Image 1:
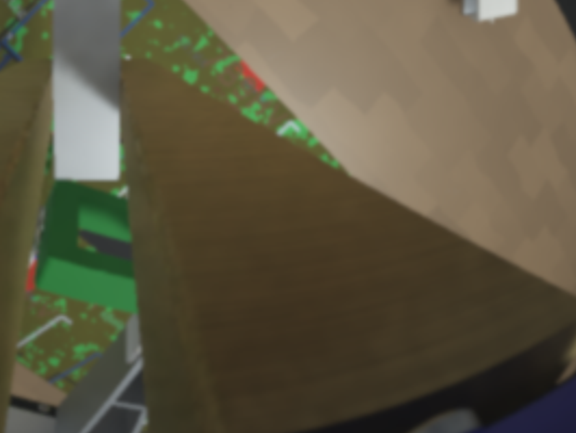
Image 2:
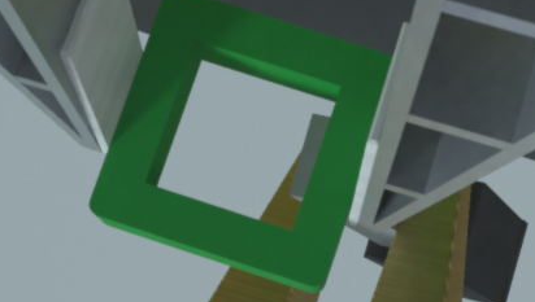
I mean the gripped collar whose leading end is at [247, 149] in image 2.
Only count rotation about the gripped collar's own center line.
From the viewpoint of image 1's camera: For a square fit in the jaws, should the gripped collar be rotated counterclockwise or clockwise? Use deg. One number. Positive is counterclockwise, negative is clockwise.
-2

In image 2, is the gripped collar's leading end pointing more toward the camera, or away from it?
Away

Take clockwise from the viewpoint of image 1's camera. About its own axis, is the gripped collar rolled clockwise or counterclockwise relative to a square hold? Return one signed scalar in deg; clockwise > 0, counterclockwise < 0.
-2
